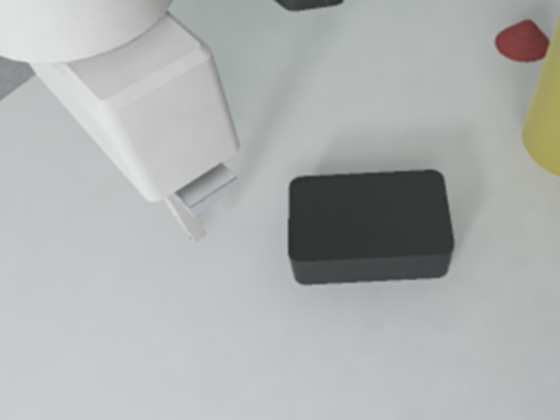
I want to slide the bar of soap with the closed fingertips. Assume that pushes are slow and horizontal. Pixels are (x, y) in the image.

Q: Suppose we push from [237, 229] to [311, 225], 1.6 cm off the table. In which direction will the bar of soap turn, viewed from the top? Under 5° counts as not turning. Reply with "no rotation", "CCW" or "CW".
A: no rotation

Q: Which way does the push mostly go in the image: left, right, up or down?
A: right
